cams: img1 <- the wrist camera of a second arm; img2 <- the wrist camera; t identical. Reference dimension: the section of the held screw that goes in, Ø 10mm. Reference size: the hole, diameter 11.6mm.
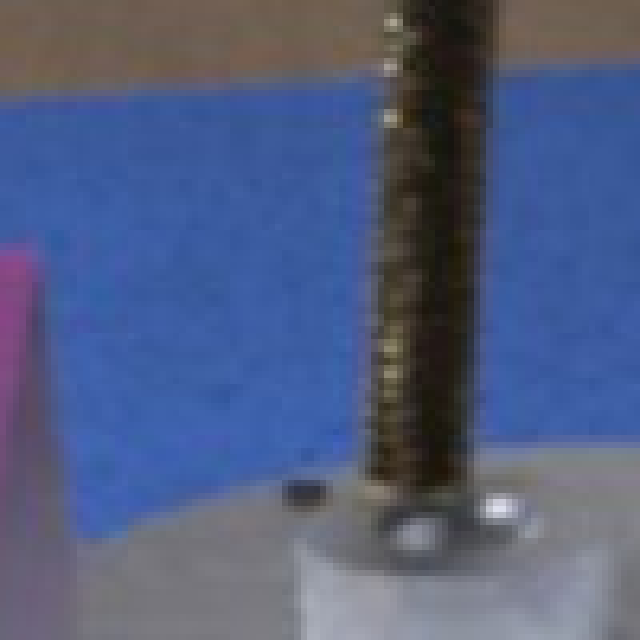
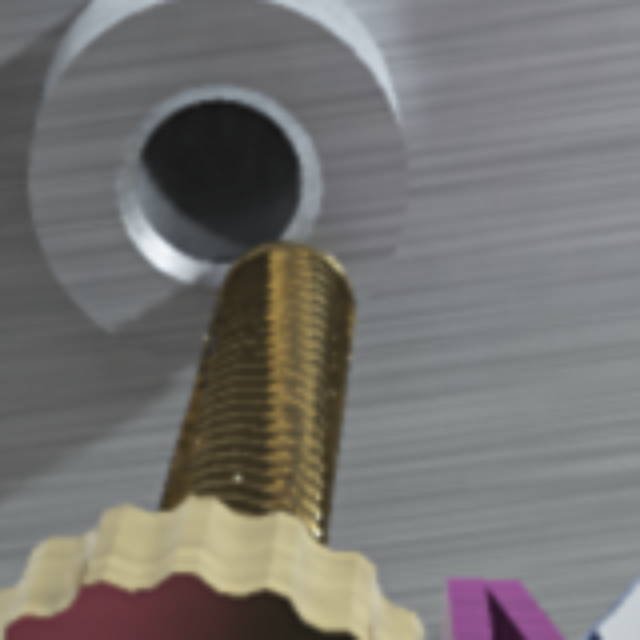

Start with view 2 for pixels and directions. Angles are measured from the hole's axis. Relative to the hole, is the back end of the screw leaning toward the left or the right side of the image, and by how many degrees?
Toward the left side, 6 degrees
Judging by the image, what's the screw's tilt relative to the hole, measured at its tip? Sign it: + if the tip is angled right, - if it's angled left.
6°
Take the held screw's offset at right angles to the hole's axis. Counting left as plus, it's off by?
-4 mm
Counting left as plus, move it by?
4 mm
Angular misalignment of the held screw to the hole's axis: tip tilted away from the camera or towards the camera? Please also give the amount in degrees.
0°
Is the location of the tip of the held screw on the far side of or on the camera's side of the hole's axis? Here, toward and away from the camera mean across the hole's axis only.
far side
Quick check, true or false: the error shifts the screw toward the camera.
False
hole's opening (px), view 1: (458, 523)
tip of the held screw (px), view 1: (415, 485)
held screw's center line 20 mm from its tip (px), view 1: (427, 252)
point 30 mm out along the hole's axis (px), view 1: (442, 159)
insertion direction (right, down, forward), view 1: [0.02, 0.94, 0.33]
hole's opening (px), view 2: (219, 188)
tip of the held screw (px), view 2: (287, 305)
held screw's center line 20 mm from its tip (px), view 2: (264, 419)
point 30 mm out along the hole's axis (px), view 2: (220, 353)
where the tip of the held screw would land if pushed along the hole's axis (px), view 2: (287, 302)
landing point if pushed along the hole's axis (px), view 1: (415, 491)
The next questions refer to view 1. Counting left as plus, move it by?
-3 mm
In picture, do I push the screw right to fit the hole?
Yes
